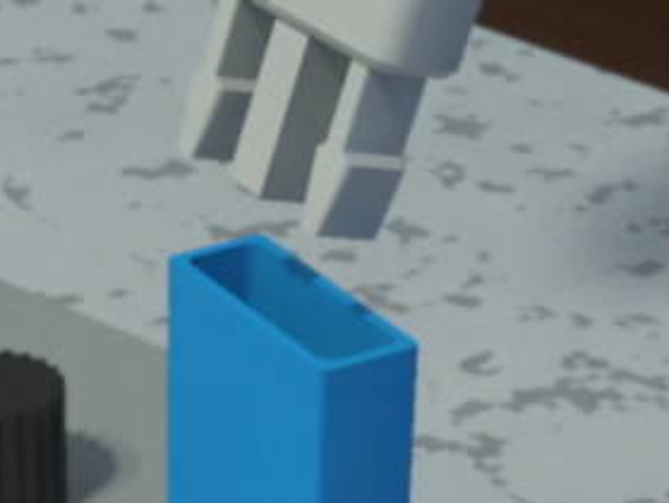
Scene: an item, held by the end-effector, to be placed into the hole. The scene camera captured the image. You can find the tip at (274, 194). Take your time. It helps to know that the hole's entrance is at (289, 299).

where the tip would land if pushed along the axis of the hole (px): (271, 284)
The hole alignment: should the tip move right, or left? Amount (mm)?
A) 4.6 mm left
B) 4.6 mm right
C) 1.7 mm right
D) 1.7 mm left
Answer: C
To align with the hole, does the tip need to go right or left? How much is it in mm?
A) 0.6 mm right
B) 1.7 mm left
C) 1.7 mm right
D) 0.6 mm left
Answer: C
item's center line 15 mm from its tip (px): (321, 40)
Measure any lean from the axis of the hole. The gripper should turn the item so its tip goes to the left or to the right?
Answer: So the tip goes to the right.
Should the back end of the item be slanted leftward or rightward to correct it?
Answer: It should be slanted leftward.
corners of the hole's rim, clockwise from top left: (183, 259), (256, 240), (401, 342), (325, 363)
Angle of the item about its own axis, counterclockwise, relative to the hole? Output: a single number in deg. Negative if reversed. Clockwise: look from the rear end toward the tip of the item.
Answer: +4
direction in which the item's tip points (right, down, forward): [-0.26, 0.88, 0.41]
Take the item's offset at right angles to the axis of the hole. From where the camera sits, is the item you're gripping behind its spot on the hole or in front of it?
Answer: Behind
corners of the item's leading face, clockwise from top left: (174, 148), (236, 154), (377, 241), (313, 236)
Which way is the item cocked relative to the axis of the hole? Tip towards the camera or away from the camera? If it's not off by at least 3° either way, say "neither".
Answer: towards
